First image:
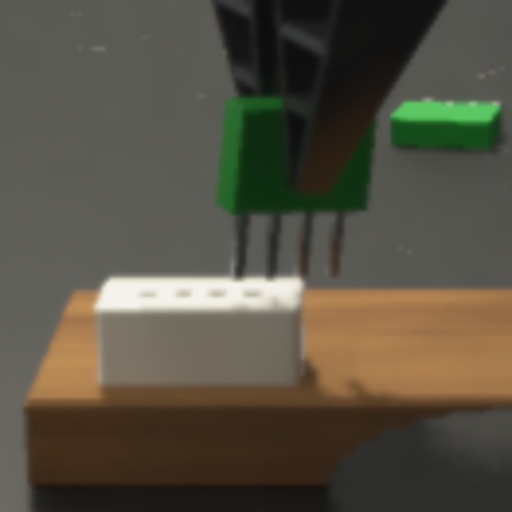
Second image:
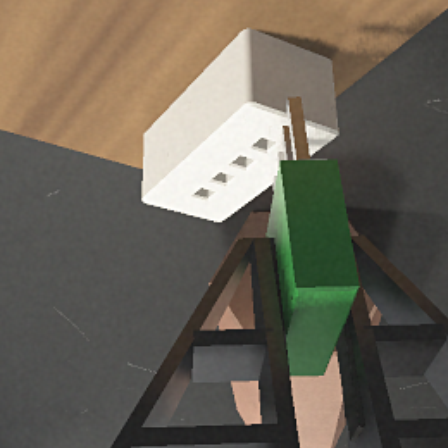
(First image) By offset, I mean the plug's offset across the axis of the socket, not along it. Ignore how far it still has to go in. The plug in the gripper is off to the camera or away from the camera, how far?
To the camera, 0.8 mm.

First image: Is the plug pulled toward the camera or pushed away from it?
pulled

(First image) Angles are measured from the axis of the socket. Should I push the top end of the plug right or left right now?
Left

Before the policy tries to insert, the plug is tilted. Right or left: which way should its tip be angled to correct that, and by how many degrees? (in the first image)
Right, 7 degrees

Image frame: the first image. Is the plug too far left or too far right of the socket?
right

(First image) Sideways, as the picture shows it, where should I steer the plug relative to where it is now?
Further left
